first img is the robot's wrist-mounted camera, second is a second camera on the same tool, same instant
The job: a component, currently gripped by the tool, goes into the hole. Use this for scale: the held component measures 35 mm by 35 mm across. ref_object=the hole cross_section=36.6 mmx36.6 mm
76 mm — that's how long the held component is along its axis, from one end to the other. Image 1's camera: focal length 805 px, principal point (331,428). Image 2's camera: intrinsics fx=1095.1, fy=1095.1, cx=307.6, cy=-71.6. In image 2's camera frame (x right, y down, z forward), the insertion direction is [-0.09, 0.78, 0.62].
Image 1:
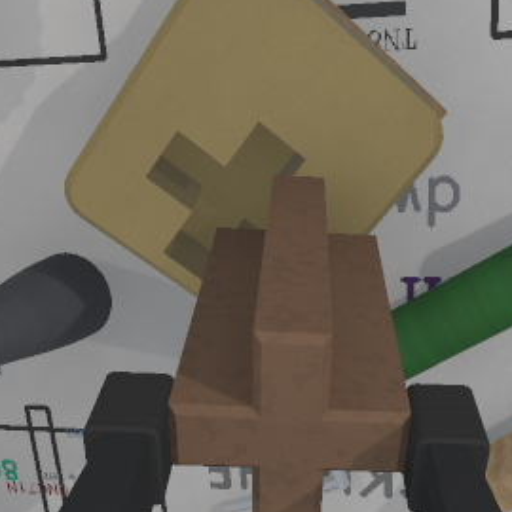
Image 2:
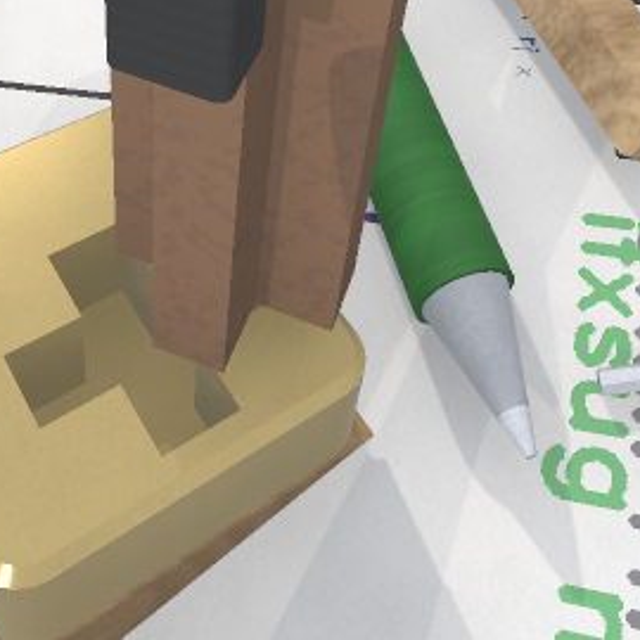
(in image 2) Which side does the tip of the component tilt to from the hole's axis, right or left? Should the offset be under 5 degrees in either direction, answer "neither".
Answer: neither

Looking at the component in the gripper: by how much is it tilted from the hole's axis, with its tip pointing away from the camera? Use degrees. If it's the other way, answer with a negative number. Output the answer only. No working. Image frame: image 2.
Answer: 0

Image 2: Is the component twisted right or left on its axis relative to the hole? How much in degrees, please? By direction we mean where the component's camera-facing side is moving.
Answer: right, 36 degrees

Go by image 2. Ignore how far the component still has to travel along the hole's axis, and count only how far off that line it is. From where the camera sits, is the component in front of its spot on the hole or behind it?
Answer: behind

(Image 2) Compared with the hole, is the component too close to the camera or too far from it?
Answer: Too far
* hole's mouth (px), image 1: (232,207)
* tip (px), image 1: (296,252)
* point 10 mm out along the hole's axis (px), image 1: (228,222)
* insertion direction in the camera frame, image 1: [-0.02, -0.55, 0.83]
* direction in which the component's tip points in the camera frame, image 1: [-0.02, -0.55, 0.83]
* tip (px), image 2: (235,266)
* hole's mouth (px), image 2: (139,328)
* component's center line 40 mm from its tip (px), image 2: (249,86)
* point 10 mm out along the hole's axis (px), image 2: (138,289)
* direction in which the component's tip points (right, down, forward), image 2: [-0.09, 0.78, 0.62]
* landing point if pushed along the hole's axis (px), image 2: (234,271)
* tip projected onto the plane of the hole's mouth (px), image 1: (296,250)

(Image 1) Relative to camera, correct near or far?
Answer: Near
